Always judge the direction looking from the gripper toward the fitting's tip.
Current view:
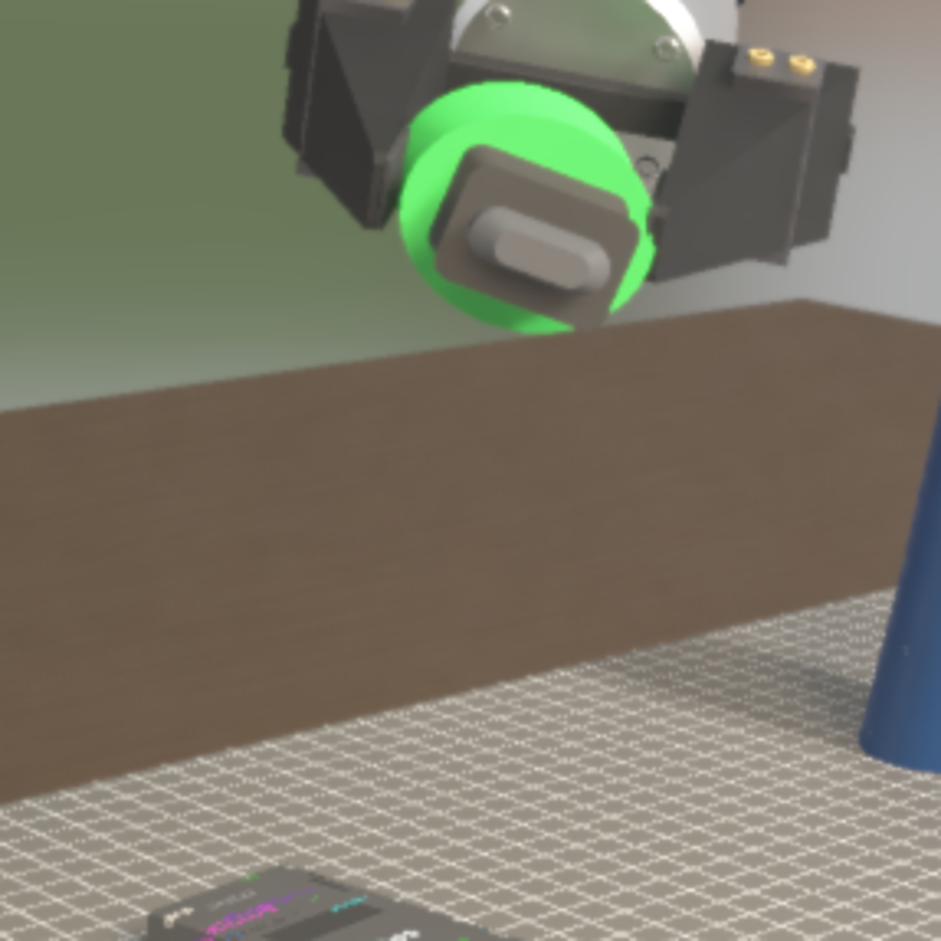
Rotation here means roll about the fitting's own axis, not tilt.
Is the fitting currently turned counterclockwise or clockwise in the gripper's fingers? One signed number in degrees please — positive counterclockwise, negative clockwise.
14
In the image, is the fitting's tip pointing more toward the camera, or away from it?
Toward
